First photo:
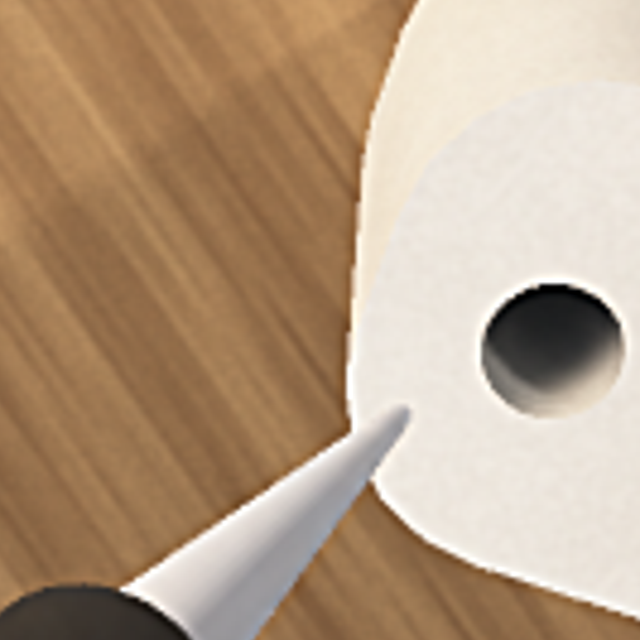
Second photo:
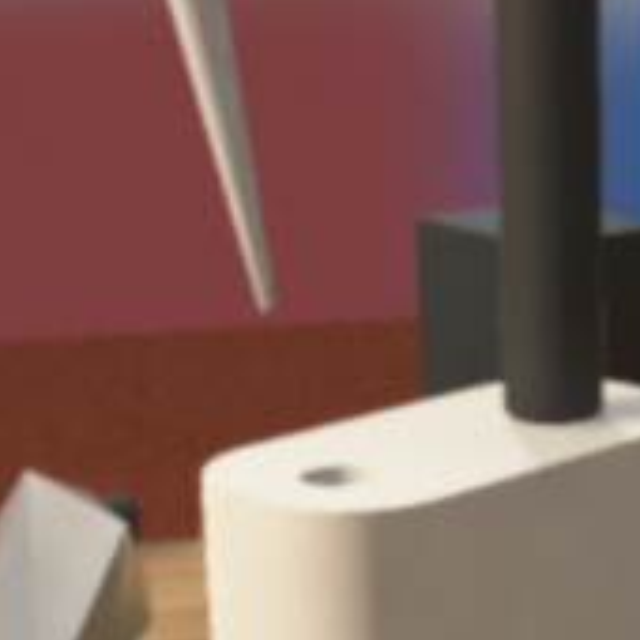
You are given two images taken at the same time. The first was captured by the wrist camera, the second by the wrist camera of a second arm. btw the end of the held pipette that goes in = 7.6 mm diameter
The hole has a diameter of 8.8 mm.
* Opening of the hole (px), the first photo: x=552, y=351
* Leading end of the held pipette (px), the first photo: x=399, y=416
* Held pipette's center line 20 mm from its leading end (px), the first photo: x=304, y=508
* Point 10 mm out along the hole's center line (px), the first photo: x=557, y=397
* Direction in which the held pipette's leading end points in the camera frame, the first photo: [0.42, -0.30, 0.86]
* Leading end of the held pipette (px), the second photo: x=268, y=306
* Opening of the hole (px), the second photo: x=337, y=475
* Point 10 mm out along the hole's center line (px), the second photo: x=333, y=388
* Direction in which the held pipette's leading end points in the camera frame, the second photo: [0.21, 0.88, 0.42]
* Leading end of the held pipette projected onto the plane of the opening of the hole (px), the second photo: x=278, y=495
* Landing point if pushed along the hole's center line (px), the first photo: x=401, y=320
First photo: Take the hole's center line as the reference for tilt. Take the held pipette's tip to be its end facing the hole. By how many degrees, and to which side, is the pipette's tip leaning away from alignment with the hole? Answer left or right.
14 degrees, right
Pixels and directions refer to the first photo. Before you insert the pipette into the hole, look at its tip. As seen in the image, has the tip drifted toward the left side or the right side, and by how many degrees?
The right side, 14 degrees
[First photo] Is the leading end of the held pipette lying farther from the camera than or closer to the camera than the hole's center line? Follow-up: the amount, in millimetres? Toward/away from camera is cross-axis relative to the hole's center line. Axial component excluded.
3 mm closer
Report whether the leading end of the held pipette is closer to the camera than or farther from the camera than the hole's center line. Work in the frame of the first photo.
Closer
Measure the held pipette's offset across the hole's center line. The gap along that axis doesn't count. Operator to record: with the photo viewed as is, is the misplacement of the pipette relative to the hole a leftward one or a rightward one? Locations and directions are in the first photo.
Leftward
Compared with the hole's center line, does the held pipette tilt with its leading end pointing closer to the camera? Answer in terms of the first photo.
No
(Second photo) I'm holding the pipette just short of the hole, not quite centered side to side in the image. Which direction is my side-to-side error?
Leftward.
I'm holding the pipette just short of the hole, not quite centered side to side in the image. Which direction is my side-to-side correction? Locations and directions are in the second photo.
Rightward.
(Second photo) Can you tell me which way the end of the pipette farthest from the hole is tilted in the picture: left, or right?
Left
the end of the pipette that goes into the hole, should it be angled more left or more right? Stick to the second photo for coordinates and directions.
left
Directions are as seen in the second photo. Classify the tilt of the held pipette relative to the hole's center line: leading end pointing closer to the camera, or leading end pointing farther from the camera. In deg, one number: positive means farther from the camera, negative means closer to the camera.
11
